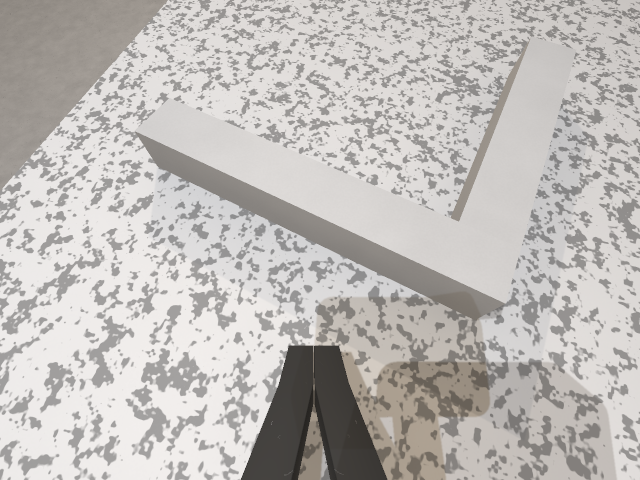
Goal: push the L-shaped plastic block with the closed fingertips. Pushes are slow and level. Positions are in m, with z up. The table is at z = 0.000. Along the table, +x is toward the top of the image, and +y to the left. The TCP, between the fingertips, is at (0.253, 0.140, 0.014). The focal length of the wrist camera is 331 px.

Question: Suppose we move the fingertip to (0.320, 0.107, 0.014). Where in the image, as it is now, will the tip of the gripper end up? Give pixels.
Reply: (391, 198)

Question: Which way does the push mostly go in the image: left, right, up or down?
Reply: up

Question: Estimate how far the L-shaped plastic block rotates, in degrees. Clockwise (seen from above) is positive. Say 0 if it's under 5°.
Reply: 0

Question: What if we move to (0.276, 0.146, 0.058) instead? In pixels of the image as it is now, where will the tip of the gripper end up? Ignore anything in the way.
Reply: (294, 242)
